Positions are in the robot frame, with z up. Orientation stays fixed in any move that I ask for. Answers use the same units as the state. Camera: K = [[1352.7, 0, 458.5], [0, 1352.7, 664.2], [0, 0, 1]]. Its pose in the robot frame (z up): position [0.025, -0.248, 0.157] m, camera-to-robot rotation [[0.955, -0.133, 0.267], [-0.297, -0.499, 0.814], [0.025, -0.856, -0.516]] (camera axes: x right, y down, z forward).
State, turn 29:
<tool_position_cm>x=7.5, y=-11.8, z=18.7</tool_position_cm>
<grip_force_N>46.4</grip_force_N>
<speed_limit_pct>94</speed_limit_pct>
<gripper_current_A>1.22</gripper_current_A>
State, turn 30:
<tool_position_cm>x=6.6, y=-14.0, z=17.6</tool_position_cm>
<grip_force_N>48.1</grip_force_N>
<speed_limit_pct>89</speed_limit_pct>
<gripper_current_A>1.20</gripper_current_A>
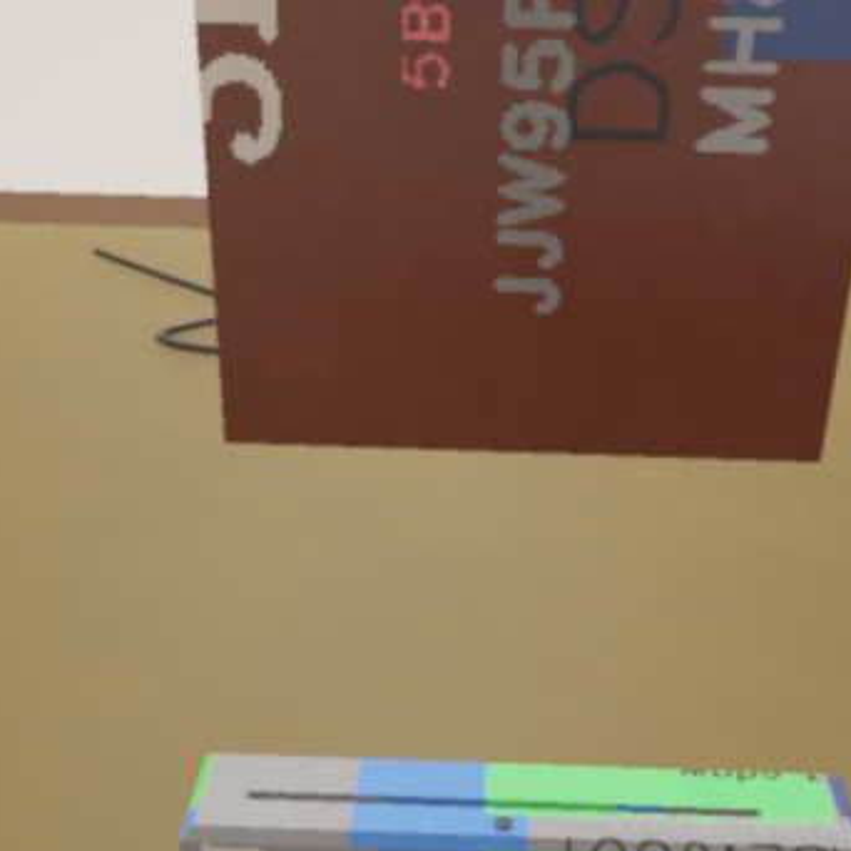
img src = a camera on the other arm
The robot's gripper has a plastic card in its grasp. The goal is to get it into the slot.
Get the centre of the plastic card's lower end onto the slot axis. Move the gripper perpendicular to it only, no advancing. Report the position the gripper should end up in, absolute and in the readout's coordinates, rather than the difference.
x=6.6, y=-14.0, z=17.6

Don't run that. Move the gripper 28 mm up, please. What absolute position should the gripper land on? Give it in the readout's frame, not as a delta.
x=6.6, y=-14.0, z=20.4

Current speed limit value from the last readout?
89%
